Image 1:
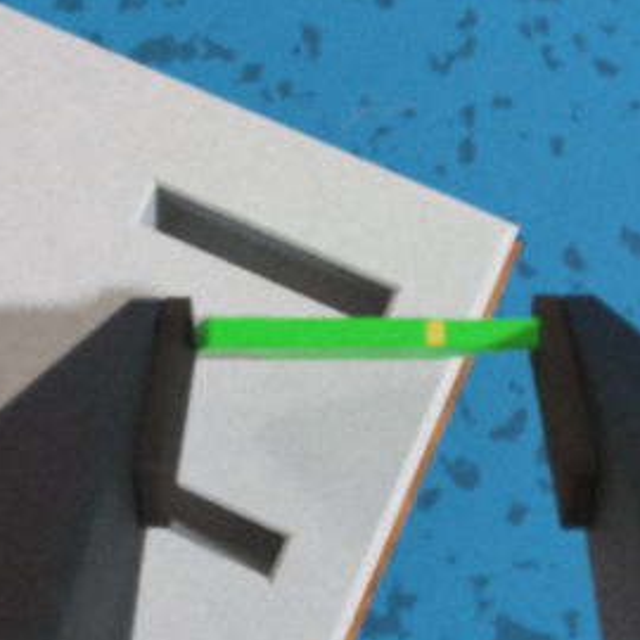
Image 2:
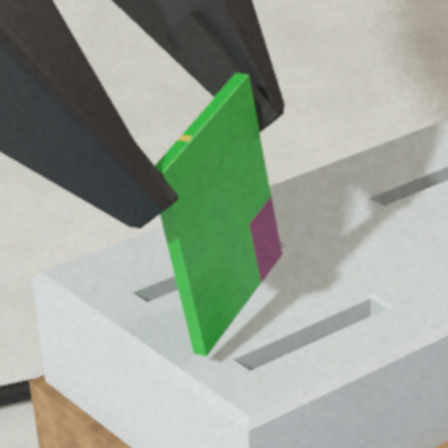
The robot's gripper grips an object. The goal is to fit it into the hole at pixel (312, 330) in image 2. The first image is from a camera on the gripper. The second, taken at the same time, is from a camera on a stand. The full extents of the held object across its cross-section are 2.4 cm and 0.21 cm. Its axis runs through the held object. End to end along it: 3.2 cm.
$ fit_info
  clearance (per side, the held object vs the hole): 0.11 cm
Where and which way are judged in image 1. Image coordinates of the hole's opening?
(264, 255)

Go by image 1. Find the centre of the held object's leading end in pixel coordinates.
(308, 348)

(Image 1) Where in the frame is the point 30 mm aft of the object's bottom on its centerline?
(371, 333)

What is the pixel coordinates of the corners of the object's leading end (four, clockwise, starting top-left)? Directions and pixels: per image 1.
(181, 336), (433, 338), (434, 360), (180, 359)

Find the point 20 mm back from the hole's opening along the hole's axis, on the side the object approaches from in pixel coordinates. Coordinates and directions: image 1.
(247, 225)

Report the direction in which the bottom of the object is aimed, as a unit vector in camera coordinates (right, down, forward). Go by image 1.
[-0.13, 0.17, 0.98]

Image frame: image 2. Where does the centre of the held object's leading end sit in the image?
(239, 303)

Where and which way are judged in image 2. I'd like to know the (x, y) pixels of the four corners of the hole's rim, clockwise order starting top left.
(232, 356), (370, 295), (388, 305), (250, 368)

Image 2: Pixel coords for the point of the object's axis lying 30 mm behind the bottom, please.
(203, 132)

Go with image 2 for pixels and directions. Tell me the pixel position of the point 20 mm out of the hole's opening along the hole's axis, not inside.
(308, 209)

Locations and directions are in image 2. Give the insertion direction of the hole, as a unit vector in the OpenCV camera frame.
[0.00, 0.85, 0.52]

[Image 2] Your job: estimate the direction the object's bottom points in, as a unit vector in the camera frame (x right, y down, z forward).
[0.10, 0.75, 0.65]

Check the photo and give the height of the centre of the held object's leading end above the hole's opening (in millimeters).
4.8 mm

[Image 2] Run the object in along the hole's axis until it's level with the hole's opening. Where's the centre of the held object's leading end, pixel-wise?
(241, 331)

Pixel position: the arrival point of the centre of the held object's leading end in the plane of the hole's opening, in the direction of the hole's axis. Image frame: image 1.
(310, 351)

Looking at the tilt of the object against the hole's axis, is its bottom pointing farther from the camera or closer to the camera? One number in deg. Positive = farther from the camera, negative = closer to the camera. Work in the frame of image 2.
9

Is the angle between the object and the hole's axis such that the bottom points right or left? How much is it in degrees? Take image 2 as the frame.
Right, 6°

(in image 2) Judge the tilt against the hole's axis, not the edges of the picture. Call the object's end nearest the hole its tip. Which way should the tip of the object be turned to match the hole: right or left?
Left

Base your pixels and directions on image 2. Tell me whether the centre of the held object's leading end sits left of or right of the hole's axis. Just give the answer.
Left

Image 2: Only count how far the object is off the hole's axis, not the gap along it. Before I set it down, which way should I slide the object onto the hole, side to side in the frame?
Right

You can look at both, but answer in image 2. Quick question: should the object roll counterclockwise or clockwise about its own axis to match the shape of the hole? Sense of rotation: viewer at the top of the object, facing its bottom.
Clockwise

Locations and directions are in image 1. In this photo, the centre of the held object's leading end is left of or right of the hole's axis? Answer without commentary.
Right

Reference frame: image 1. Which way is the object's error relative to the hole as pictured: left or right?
Right
